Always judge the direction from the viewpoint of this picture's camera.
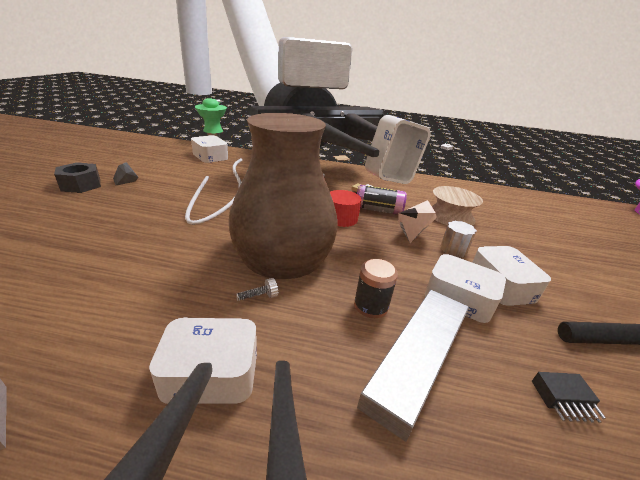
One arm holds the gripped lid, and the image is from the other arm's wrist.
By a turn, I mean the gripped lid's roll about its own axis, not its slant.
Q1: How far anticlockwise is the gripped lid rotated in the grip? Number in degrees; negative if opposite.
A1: -14

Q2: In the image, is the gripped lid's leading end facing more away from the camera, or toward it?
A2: Toward

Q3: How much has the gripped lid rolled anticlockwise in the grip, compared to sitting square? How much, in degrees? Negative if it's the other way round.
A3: -14
